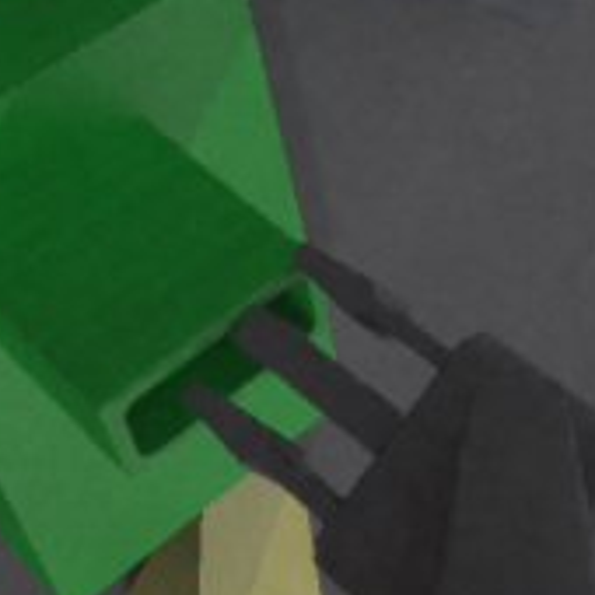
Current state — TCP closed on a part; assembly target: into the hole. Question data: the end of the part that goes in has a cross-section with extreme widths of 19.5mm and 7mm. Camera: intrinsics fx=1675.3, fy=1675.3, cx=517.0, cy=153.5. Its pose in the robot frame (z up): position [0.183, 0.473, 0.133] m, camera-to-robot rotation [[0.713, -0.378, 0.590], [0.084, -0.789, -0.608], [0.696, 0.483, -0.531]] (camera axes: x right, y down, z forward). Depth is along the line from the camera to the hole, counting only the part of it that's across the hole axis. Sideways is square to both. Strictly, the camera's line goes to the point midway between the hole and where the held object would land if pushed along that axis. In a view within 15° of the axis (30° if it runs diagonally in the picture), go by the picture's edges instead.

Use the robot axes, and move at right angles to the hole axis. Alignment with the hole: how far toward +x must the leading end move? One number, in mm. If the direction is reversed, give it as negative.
-4
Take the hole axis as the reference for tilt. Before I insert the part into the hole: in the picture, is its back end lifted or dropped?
Lifted
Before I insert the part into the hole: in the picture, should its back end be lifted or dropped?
Dropped
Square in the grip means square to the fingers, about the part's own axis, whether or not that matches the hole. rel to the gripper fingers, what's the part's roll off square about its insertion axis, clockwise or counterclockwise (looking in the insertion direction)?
counterclockwise
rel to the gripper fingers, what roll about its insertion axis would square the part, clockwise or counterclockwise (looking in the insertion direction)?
clockwise
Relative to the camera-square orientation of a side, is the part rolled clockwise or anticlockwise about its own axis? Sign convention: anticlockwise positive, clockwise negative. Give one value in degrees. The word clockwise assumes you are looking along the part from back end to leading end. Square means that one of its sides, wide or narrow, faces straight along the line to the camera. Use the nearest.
4
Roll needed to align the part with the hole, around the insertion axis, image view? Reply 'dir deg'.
cw 25
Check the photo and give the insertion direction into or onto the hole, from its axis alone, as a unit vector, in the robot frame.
[0.00, 0.00, -1.00]
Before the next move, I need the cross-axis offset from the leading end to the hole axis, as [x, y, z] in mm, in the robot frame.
[-3.8, -2.8, 0.0]
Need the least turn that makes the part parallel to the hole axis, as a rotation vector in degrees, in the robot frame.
[6, 2, 0]
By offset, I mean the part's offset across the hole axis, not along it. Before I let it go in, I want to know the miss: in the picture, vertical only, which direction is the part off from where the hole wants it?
Up
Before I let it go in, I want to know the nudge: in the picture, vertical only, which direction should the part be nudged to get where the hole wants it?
Down
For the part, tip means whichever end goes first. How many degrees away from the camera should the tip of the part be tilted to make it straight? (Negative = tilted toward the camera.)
-6°
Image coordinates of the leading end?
[263, 332]
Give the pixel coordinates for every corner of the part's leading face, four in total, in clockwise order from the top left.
[301, 239], [341, 270], [225, 423], [180, 397]
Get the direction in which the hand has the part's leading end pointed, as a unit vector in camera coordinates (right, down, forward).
[-0.68, -0.41, 0.61]
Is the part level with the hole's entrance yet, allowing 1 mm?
Yes
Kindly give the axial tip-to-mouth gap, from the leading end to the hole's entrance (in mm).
1
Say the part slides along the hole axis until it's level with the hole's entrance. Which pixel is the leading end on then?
[257, 327]
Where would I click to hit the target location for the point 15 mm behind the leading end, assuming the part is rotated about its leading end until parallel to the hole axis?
[370, 426]
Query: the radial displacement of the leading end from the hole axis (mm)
5
